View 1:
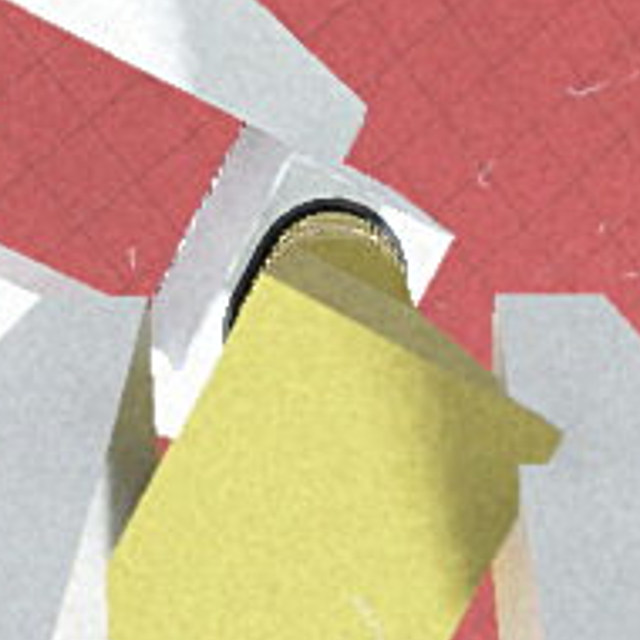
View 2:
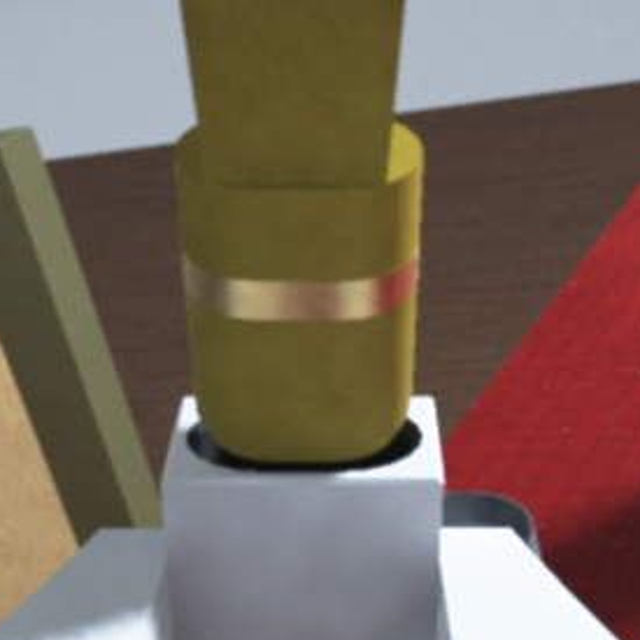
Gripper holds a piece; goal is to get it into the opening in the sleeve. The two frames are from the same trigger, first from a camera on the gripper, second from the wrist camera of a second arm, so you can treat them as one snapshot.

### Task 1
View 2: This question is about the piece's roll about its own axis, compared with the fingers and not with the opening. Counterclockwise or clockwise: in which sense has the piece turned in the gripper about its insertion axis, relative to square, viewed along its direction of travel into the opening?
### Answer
Clockwise
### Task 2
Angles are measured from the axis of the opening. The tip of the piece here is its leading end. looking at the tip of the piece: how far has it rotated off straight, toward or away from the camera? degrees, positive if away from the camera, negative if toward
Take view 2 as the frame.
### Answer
+12°
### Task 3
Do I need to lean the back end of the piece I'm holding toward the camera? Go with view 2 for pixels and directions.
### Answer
No.
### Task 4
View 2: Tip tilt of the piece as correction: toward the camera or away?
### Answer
As correction, the tip should be tilted 12° toward the camera.
